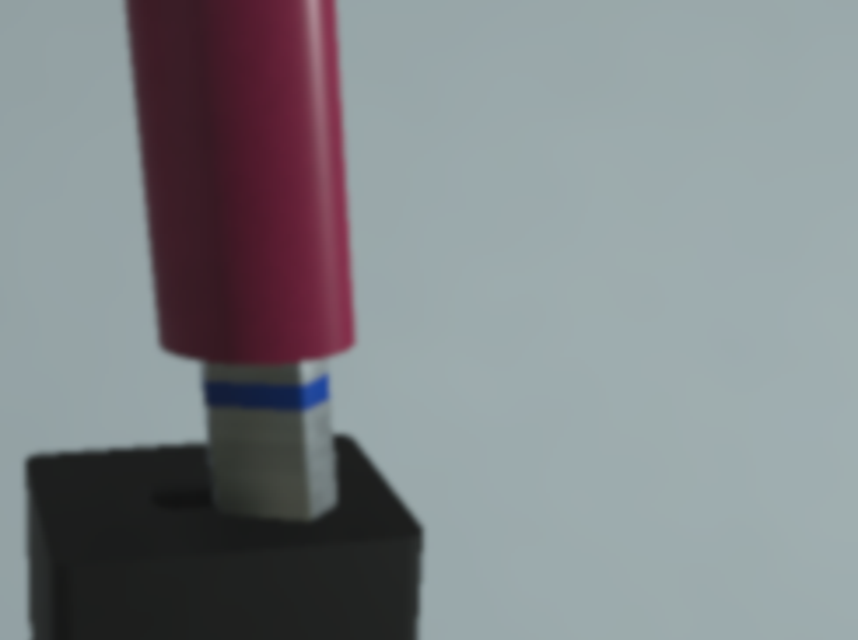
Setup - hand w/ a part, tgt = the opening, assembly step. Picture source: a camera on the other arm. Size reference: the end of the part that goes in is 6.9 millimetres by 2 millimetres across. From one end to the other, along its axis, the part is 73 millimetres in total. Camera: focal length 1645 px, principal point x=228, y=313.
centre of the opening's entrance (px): x=215, y=492
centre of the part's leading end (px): x=269, y=508
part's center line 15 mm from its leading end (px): x=247, y=234
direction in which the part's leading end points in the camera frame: [0.08, 0.94, 0.33]
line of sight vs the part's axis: 64°
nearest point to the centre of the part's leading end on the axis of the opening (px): x=215, y=471
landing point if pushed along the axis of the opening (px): x=268, y=531

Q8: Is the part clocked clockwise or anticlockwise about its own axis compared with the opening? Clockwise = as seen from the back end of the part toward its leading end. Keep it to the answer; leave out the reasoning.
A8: clockwise

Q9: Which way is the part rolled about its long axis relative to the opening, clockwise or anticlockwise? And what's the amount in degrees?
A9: clockwise, 31°

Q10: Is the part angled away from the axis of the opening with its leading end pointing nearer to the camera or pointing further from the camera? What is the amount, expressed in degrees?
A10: further, 2°

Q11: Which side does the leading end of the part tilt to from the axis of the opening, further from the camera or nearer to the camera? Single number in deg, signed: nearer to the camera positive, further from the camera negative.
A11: -2

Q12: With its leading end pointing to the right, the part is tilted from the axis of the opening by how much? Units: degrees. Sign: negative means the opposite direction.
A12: +5

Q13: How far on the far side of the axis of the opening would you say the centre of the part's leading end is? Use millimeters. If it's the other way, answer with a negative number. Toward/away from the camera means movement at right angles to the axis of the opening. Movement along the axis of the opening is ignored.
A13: -4.9

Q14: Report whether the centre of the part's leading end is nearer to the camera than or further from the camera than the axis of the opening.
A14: nearer
